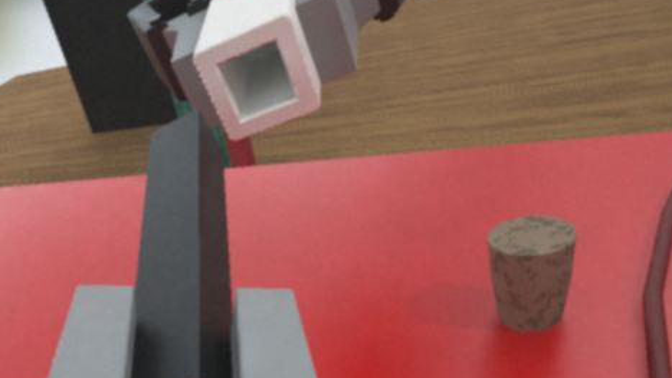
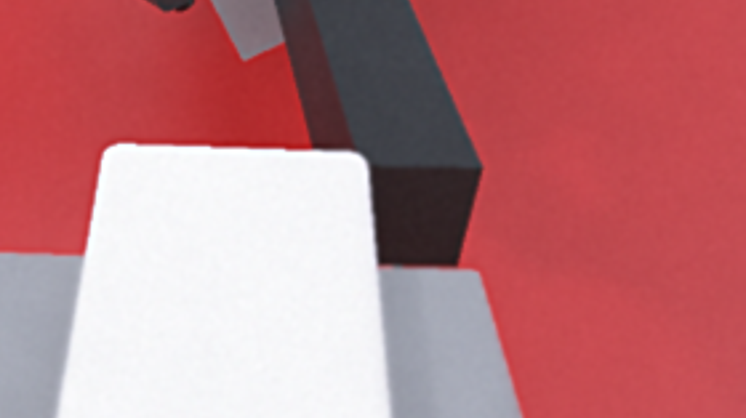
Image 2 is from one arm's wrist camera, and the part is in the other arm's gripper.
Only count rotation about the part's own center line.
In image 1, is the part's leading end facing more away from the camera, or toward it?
Away
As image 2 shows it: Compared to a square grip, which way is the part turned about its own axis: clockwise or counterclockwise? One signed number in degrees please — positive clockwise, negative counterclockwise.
+30
